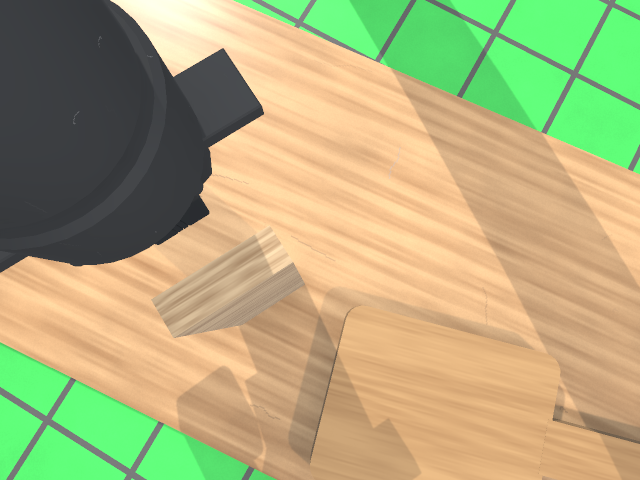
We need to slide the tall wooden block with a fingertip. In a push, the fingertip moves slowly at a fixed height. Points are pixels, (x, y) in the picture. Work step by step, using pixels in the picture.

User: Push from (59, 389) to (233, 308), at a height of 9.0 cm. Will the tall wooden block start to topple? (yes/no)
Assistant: Center of mass: (251, 289)
The push is 9.0 cm up, and the edge of the base is 2.0 cm past the center of mass.
Tipping takes table friction over about 0.2, and most tables have more.
Answer: yes
